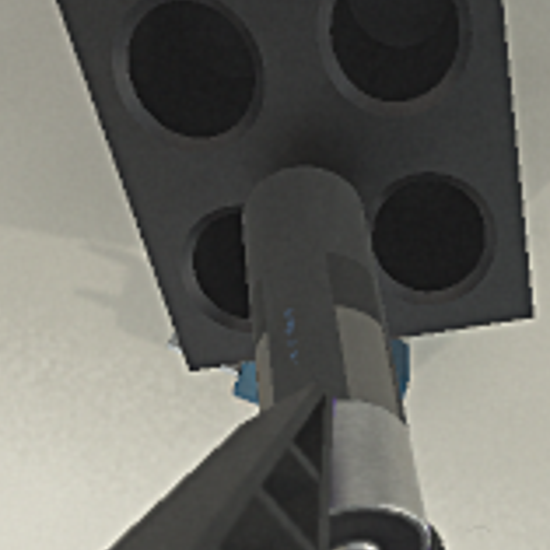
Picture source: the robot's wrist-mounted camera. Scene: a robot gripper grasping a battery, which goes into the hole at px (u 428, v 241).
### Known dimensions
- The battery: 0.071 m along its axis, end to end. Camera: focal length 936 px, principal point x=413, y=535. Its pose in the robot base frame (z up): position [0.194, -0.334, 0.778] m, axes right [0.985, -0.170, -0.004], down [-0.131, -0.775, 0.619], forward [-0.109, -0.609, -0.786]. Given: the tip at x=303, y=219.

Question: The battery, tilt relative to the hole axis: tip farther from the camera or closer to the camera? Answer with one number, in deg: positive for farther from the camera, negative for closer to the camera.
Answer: -16
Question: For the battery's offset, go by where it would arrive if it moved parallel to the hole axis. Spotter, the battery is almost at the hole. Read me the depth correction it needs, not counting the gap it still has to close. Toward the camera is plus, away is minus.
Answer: -5.1 mm
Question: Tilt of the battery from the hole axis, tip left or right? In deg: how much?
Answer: 12 degrees left
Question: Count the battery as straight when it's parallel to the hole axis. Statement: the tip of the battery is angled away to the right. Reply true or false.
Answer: false
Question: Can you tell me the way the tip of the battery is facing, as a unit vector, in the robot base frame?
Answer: [-0.11, 0.32, -0.94]
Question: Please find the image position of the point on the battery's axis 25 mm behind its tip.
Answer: x=318, y=318
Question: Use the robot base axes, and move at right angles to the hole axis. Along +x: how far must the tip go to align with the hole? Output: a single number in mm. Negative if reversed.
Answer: 20.2
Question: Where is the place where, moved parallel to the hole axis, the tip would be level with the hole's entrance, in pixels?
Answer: x=309, y=197
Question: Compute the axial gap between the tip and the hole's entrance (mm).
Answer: 11.3
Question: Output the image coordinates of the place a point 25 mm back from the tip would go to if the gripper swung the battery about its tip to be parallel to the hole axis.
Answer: x=287, y=277
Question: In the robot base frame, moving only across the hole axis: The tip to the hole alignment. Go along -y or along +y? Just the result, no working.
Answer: -y
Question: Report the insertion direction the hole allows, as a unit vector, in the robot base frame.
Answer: [0.00, 0.00, -1.00]
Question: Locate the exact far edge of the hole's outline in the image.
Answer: x=420, y=295
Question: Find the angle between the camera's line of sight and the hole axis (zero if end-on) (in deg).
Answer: 21
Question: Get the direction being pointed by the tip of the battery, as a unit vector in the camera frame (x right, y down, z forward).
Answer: [-0.16, -0.82, 0.55]
